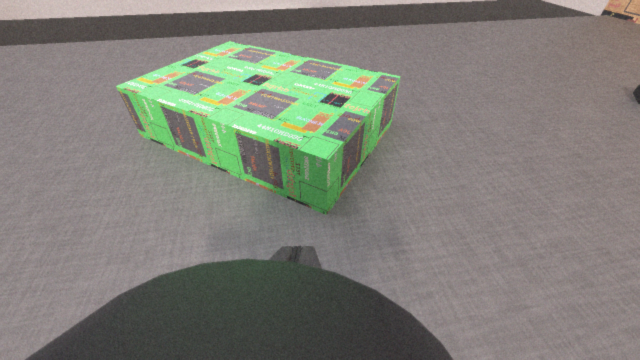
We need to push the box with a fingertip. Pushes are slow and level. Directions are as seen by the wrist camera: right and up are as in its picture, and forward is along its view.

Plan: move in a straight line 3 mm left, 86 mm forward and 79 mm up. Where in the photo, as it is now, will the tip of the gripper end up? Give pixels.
[301, 134]

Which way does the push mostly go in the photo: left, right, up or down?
up

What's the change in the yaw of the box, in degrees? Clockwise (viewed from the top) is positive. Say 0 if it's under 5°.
-23

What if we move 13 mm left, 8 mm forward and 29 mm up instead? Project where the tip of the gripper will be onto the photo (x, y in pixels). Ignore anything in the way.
[276, 199]
